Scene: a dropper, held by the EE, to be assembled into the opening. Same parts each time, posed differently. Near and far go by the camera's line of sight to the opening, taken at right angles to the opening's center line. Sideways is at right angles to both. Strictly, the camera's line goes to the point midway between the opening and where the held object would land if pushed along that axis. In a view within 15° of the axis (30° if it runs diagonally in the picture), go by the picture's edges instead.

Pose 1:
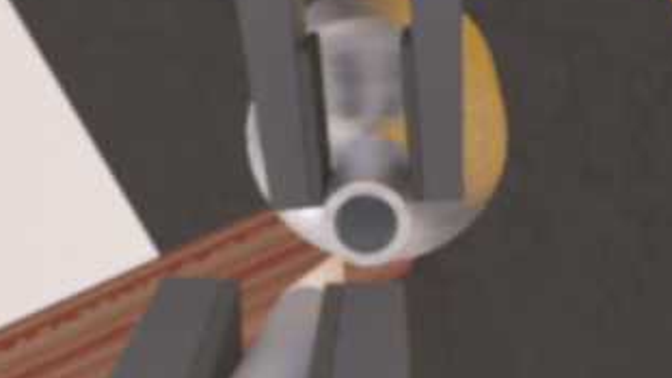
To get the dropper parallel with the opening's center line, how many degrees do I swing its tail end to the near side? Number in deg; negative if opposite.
-6
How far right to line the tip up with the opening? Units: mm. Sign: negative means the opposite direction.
3.4
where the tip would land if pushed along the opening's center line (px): (347, 209)

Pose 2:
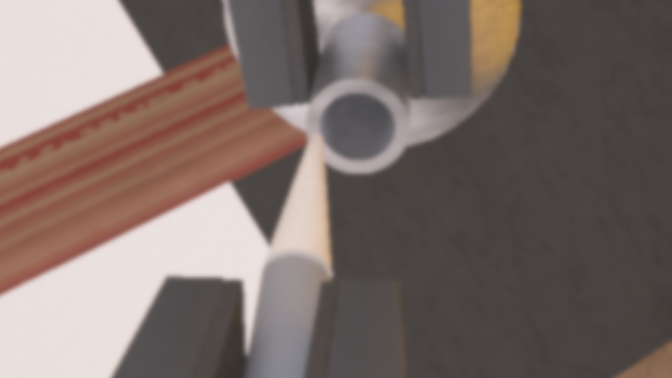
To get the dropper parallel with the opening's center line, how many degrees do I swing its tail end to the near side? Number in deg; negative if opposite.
15
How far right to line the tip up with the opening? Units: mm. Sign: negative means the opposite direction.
5.4
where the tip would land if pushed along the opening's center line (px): (318, 131)

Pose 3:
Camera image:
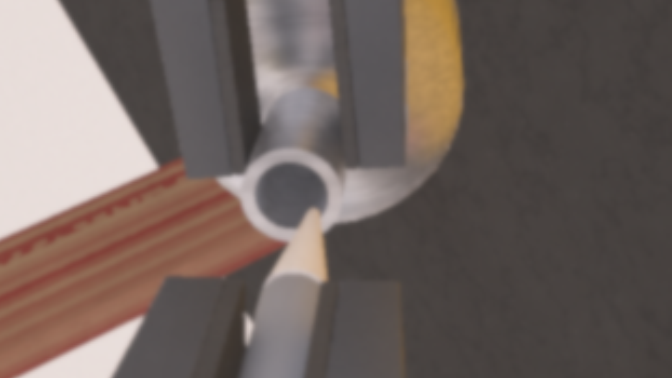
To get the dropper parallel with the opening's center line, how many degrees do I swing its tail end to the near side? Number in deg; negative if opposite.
0
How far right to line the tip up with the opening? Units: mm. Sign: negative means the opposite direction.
-3.7
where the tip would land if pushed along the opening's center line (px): (313, 213)

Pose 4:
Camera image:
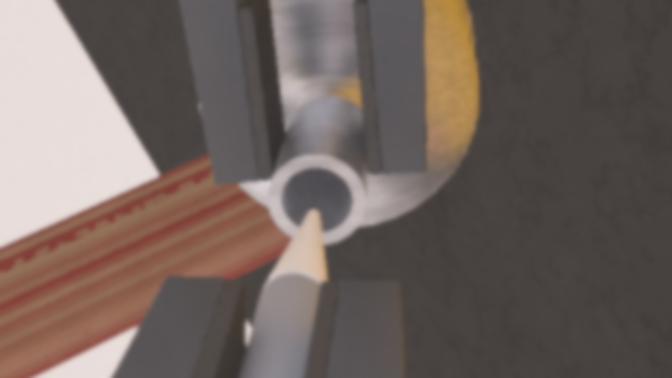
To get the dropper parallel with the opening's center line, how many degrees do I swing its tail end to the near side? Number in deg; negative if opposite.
0
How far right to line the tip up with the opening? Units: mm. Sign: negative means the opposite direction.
0.0
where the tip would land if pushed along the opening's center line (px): (317, 200)

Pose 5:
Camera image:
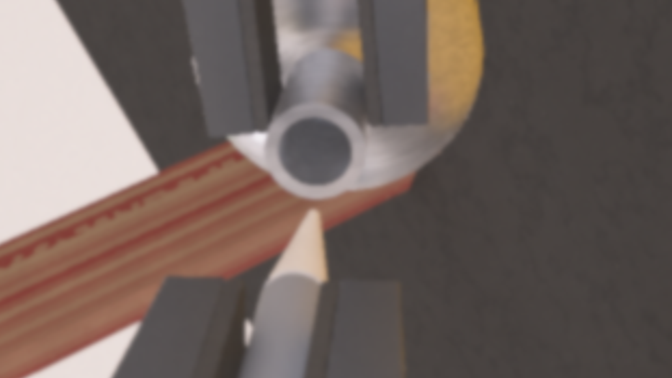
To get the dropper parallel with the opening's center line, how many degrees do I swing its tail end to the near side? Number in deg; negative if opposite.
0
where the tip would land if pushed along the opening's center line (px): (314, 210)

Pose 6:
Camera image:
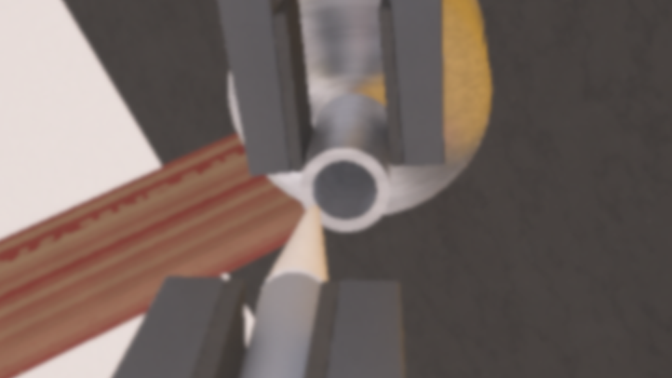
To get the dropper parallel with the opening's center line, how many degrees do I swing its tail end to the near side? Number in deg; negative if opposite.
1
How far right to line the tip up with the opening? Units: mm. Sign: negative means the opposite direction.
4.1
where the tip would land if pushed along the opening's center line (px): (325, 156)

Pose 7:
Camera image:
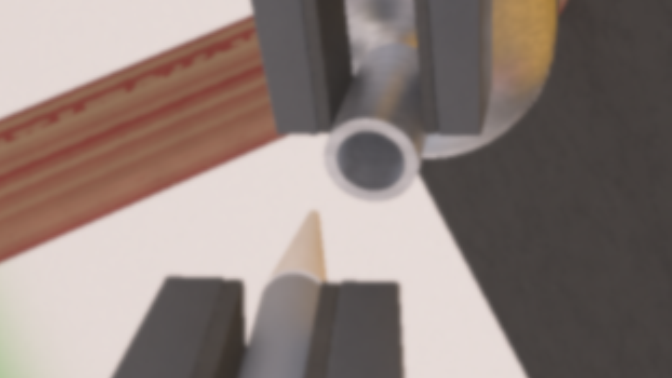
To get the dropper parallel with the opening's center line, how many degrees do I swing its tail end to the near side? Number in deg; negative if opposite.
-11
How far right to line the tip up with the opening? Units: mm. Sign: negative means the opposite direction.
5.1
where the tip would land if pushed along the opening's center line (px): (331, 171)

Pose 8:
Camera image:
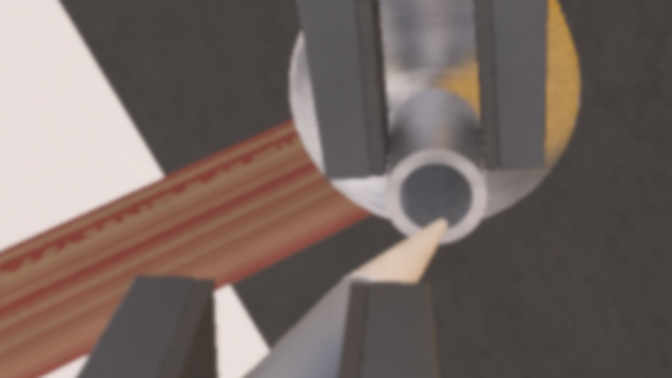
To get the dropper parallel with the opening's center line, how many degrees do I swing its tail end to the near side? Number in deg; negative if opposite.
0
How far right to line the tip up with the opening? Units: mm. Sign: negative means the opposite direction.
-0.8
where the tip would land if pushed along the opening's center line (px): (442, 223)
